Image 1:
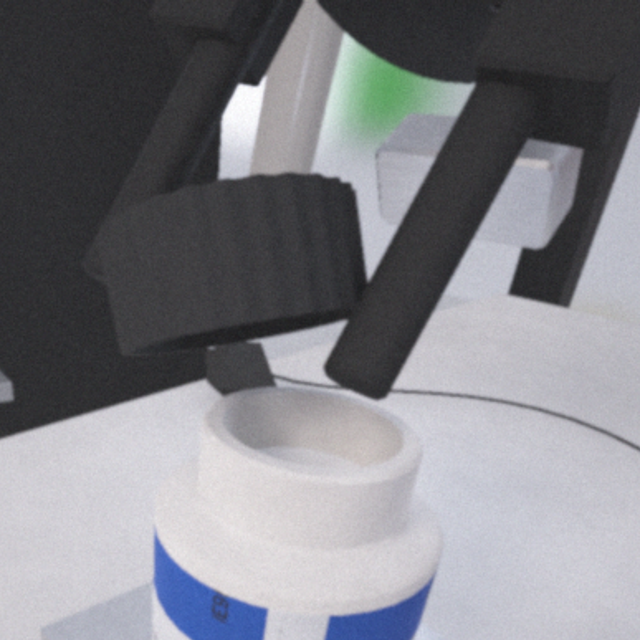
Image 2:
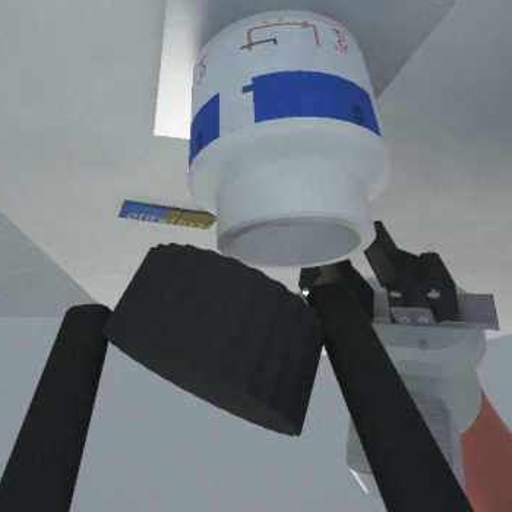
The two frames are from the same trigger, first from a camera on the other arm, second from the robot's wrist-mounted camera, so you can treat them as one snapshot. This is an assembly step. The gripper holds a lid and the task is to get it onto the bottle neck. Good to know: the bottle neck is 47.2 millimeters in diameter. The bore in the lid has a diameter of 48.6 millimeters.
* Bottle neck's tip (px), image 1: (313, 425)
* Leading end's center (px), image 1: (246, 334)
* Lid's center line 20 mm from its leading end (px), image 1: (229, 237)
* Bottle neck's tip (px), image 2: (294, 246)
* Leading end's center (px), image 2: (230, 298)
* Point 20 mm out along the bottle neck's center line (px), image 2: (302, 317)
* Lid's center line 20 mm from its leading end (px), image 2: (200, 370)
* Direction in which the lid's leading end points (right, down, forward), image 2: [0.40, -0.72, 0.57]
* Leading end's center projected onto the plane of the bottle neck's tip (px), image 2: (229, 247)
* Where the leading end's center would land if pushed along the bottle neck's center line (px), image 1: (240, 398)
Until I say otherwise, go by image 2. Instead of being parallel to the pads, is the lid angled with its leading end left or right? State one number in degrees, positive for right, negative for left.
29
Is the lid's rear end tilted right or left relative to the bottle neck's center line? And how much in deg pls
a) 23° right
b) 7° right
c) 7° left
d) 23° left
d
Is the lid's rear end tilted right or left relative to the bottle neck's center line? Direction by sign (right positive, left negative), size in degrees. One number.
-23
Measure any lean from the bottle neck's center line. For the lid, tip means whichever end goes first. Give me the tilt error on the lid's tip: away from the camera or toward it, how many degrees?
Away from the camera, 9°
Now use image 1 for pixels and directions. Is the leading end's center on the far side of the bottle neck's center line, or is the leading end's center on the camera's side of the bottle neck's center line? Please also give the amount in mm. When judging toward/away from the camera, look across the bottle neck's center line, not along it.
Far side, 10 mm
